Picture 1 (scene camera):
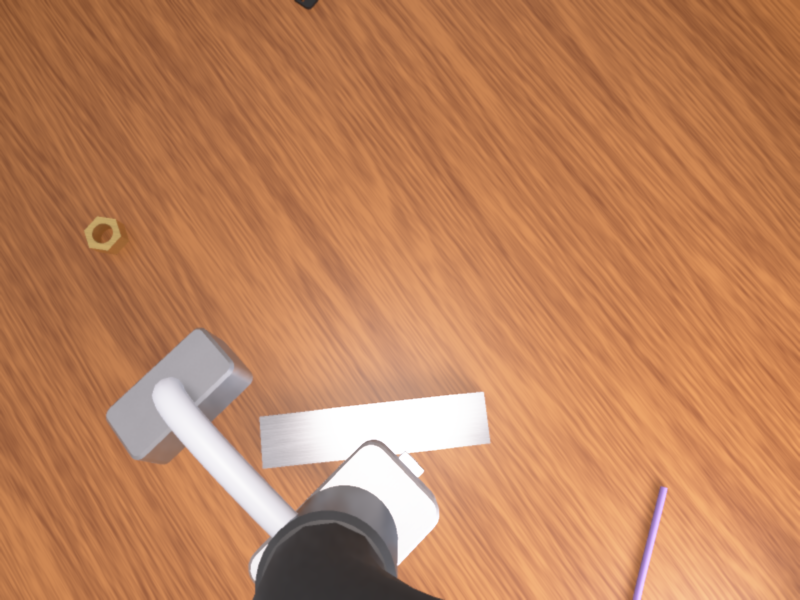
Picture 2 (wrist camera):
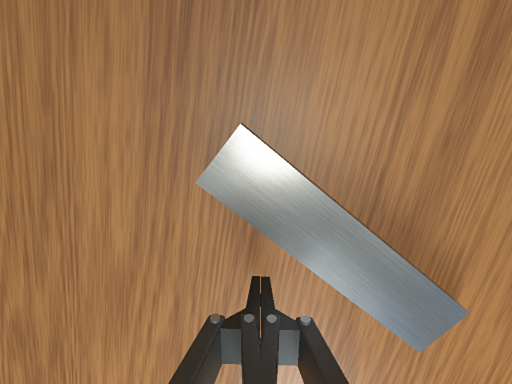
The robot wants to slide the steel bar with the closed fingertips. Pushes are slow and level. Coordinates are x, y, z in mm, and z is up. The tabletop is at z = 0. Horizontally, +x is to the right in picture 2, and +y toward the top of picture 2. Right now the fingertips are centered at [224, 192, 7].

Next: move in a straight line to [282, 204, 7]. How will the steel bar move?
It slides, and turns counterclockwise by about 15° (seen from above).
